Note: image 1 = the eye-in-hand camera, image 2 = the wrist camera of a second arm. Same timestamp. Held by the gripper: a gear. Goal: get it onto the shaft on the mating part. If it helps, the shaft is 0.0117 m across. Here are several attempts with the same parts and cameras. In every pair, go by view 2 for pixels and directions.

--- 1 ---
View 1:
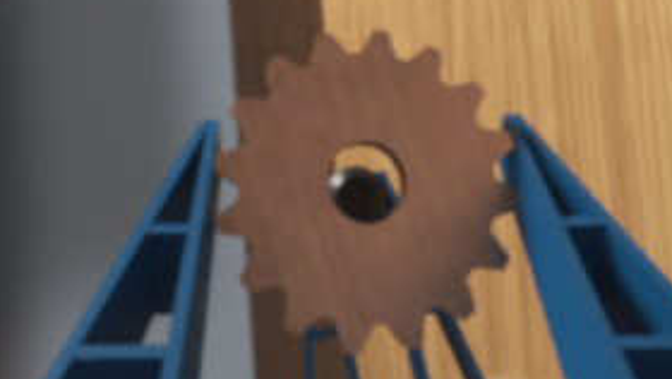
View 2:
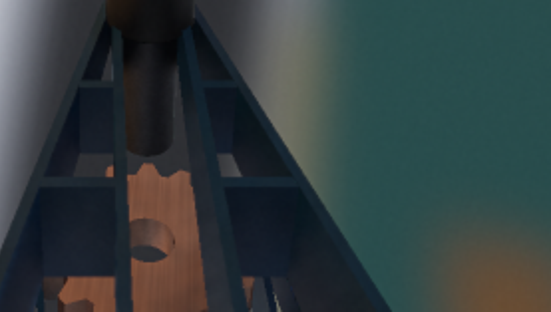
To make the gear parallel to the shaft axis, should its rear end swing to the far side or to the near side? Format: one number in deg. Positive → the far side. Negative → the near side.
5
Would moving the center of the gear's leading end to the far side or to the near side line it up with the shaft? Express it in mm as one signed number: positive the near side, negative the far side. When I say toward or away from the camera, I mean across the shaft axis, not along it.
-2
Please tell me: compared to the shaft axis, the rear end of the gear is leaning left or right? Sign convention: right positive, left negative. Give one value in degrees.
-1
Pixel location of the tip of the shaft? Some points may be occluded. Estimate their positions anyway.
(146, 143)
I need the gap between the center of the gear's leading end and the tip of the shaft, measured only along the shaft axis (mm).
27

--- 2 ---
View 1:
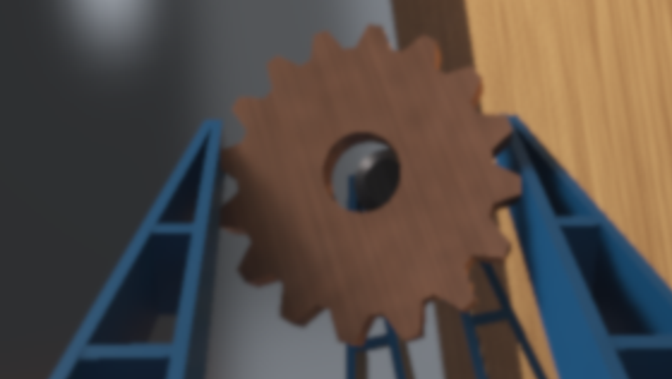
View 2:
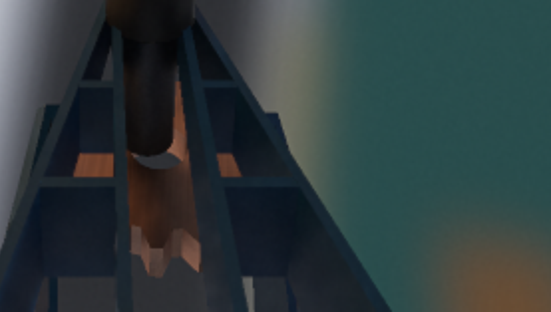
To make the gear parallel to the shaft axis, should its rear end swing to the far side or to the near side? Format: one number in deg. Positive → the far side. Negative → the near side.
-3
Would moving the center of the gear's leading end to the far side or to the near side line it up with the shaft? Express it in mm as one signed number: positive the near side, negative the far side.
1
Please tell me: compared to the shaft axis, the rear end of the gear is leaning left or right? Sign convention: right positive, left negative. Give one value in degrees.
0
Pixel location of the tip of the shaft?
(146, 143)
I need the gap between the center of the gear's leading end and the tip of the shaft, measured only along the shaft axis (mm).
1

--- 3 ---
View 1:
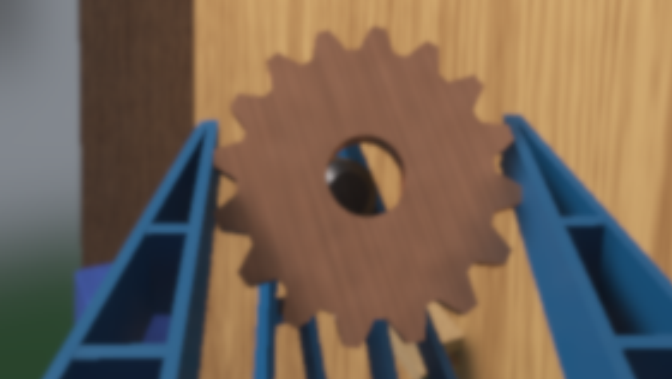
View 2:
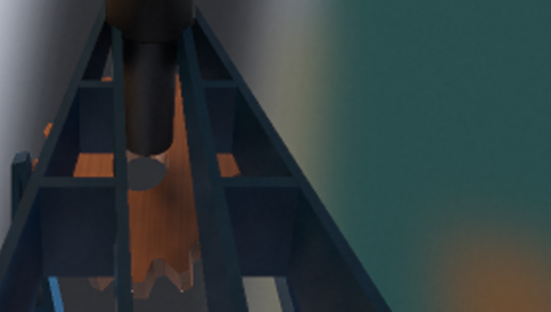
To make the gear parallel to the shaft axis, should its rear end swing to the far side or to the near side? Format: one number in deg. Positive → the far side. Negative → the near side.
-15
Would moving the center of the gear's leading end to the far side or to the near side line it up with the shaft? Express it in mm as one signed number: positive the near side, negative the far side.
2
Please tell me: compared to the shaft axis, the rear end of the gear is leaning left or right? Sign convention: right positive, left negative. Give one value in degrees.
7
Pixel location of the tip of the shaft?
(146, 143)
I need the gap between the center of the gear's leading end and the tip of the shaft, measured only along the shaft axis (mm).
8

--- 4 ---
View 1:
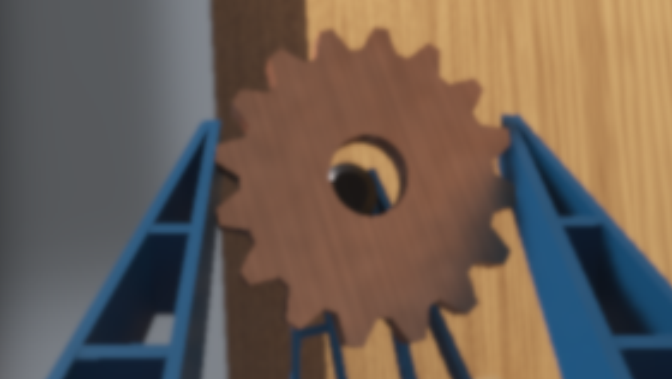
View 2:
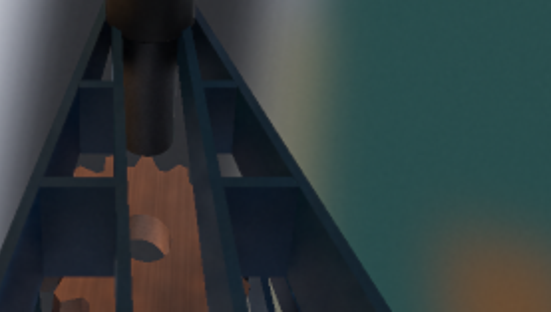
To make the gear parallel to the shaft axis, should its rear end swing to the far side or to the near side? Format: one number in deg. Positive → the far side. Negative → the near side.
1
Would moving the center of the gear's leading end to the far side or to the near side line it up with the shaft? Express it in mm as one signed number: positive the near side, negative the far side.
-2
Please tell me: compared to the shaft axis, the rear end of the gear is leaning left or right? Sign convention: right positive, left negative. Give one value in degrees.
-5
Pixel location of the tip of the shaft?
(146, 143)
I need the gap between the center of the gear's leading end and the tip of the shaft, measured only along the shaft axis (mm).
25

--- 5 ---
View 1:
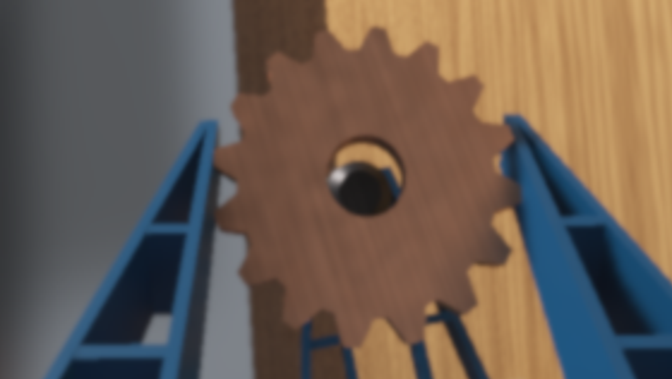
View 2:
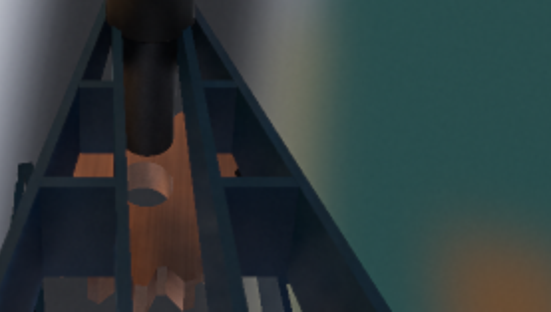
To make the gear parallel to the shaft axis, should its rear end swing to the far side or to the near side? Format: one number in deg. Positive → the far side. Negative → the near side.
0
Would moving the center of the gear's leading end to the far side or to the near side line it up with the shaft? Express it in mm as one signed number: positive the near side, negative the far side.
0
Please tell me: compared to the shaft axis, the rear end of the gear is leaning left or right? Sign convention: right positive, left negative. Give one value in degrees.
0
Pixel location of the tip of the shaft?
(146, 143)
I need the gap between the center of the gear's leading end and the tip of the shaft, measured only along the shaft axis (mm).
12

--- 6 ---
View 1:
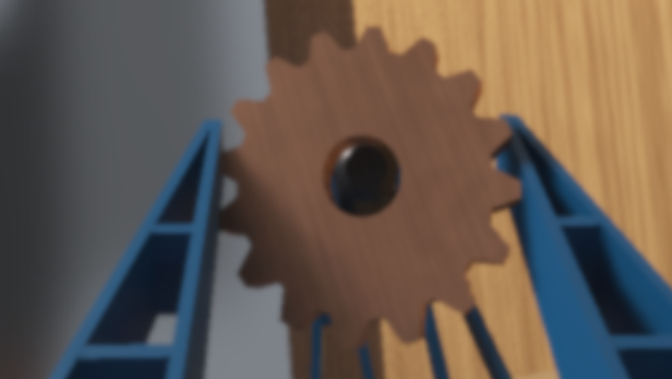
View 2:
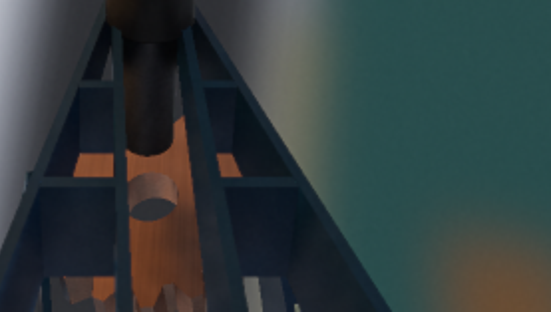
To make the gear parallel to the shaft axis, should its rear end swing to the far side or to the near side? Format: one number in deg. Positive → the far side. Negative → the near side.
-3
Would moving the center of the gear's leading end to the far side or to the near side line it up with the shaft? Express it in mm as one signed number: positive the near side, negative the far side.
-4
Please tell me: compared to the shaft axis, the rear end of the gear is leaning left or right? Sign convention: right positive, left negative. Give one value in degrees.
9
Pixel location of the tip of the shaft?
(146, 143)
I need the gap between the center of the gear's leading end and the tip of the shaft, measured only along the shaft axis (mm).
11
